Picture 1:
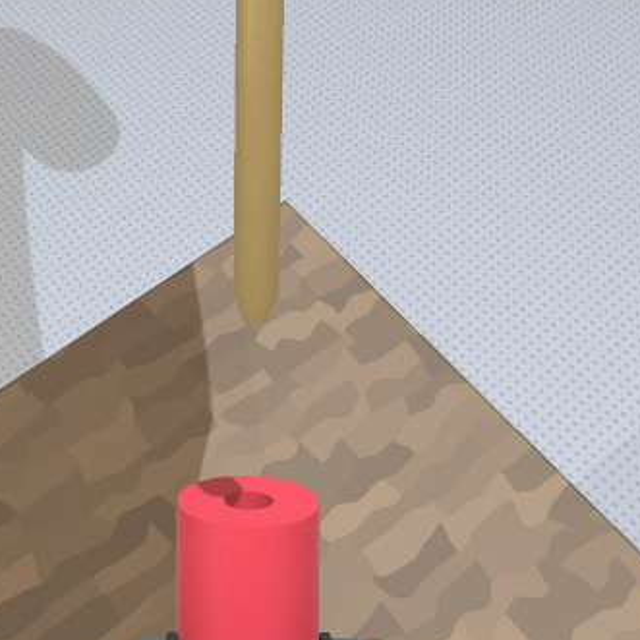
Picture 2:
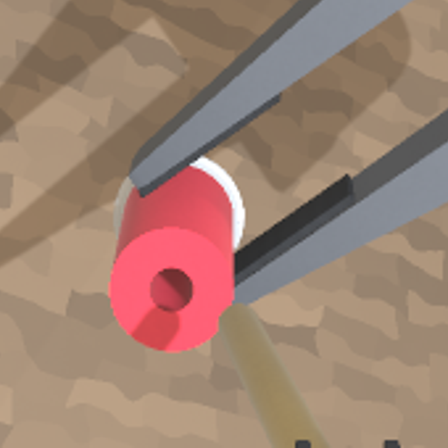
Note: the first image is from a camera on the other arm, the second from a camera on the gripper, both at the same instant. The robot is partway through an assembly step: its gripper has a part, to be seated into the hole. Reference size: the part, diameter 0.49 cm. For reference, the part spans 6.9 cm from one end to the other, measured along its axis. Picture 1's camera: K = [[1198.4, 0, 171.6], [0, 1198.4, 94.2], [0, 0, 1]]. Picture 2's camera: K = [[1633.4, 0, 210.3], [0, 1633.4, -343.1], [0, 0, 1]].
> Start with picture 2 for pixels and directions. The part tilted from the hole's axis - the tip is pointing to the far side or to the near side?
Far side
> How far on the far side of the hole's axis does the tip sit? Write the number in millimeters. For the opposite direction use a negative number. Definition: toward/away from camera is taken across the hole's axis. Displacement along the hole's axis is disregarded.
-6.6
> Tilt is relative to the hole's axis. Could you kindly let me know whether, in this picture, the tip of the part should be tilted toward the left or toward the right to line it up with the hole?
The tip should be tilted toward the right.
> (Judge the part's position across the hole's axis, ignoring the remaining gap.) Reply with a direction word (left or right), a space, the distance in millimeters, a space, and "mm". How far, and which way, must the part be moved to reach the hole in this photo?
left 8.0 mm
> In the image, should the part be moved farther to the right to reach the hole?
No
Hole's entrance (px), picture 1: (248, 500)
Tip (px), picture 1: (255, 318)
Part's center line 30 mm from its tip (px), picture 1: (259, 41)
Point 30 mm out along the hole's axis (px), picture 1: (248, 242)
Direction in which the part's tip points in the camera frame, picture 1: [0.00, 0.98, 0.22]
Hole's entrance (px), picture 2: (171, 289)
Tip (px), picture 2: (234, 317)
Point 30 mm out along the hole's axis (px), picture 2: (161, 394)
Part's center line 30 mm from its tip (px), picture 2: (280, 407)
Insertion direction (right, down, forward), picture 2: [0.02, -0.01, 1.00]
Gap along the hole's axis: 23.4 mm
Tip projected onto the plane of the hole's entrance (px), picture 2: (234, 243)
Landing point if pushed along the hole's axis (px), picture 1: (255, 535)
